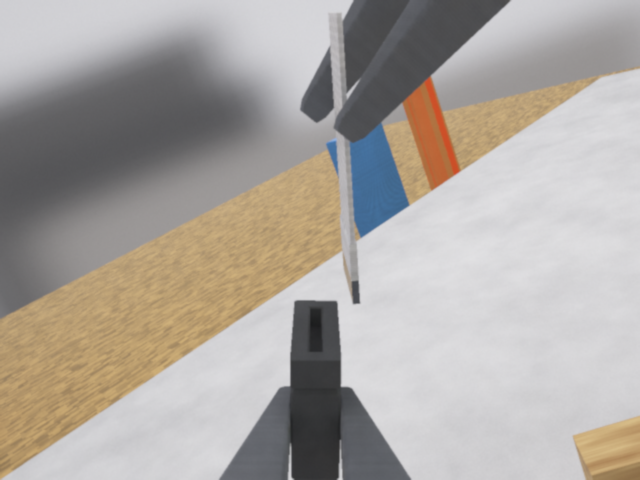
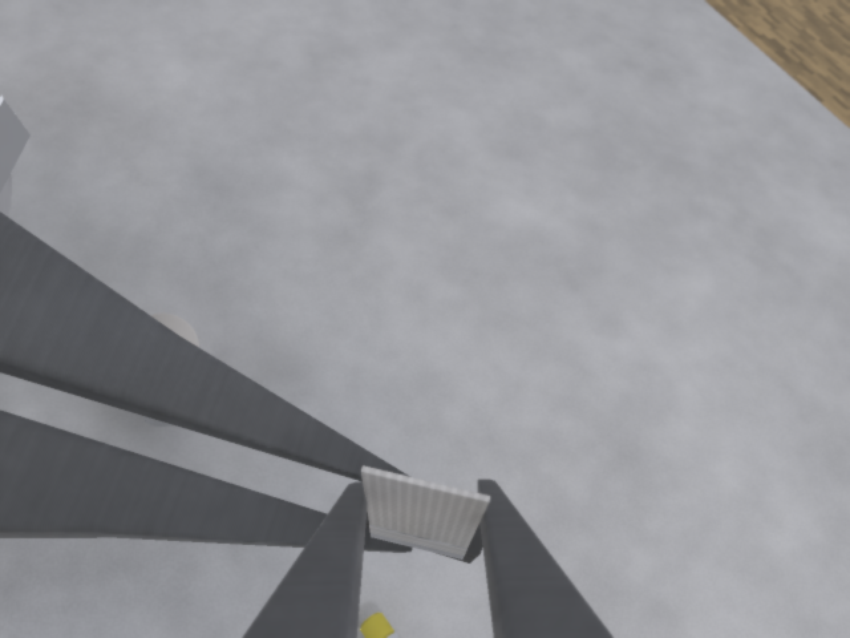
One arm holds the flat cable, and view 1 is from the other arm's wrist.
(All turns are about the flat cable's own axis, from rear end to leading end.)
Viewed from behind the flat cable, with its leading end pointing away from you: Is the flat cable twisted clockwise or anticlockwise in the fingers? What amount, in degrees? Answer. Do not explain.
clockwise, 14°
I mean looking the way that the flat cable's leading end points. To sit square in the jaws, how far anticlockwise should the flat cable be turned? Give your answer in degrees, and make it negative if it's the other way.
14
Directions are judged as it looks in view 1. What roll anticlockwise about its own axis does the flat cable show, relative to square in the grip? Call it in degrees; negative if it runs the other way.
-14
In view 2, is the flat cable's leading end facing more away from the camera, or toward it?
away
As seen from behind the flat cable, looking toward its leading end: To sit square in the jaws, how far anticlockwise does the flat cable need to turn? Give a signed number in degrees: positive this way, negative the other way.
14
